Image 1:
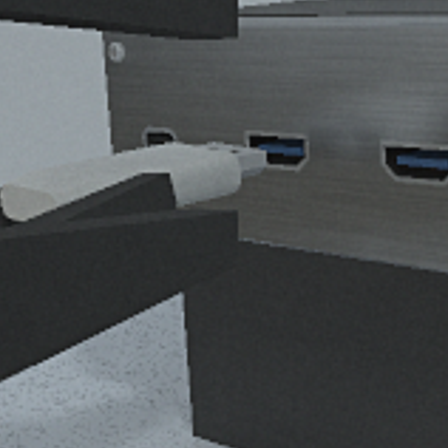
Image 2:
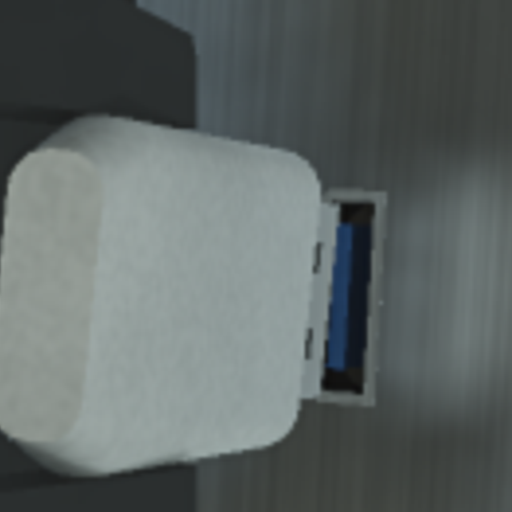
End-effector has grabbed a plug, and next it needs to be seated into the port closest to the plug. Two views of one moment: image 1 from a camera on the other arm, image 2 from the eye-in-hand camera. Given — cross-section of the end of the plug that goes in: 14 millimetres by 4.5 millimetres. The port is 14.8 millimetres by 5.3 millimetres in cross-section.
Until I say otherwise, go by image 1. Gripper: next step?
Turn the plug 2.5° anticlockwise, as seen from its back end. Then push it straight in.
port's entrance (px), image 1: (277, 150)
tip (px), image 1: (241, 158)
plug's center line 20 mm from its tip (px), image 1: (155, 177)
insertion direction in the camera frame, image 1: [0.72, -0.14, 0.68]
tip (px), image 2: (301, 298)
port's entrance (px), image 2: (336, 296)
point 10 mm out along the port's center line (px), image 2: (297, 298)
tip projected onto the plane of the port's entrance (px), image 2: (336, 296)
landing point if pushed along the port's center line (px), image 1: (276, 150)
